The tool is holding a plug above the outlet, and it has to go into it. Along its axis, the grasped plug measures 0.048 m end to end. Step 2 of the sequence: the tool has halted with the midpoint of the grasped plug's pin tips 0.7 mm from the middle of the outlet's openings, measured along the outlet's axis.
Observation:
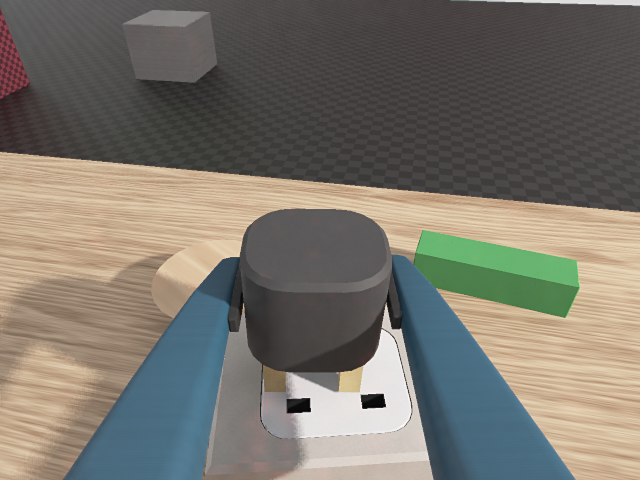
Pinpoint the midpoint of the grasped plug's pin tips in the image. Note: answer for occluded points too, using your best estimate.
(312, 361)
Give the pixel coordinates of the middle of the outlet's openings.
(333, 376)
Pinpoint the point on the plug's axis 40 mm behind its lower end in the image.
(315, 266)
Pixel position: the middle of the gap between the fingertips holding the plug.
(314, 260)
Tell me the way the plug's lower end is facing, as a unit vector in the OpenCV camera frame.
[-0.03, 0.79, 0.61]
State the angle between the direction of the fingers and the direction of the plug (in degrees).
86 degrees
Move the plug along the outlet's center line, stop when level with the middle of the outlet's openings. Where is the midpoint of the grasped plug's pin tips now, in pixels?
(312, 362)
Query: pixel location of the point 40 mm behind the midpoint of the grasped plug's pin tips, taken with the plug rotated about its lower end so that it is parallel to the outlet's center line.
(308, 266)
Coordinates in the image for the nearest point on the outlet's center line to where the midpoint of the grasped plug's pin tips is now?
(333, 374)
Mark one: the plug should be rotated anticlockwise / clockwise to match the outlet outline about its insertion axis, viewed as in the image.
anticlockwise
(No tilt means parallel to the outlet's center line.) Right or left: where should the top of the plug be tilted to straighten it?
left
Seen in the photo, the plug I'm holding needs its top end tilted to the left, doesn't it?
Yes
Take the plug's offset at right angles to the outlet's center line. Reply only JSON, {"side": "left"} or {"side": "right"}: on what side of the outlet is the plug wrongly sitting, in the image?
{"side": "left"}
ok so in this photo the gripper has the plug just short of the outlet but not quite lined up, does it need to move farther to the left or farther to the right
farther to the right
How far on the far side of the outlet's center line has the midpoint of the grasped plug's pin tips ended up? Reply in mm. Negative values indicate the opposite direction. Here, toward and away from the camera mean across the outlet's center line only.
5
